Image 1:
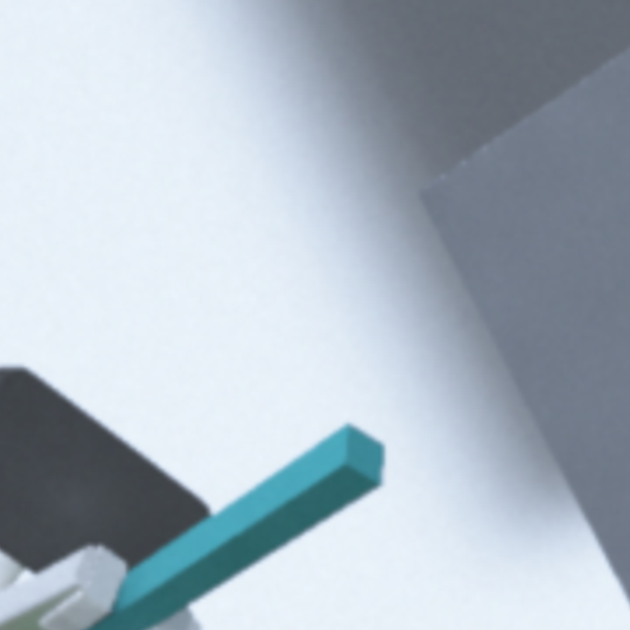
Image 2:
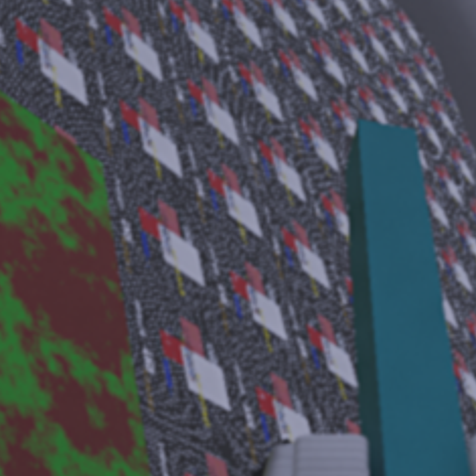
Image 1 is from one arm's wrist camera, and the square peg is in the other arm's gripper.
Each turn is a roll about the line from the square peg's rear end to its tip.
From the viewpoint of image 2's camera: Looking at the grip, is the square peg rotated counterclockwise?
No
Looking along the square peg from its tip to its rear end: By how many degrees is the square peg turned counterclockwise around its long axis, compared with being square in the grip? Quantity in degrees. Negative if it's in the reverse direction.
12
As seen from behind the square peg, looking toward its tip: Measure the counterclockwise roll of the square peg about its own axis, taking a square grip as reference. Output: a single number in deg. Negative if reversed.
-12
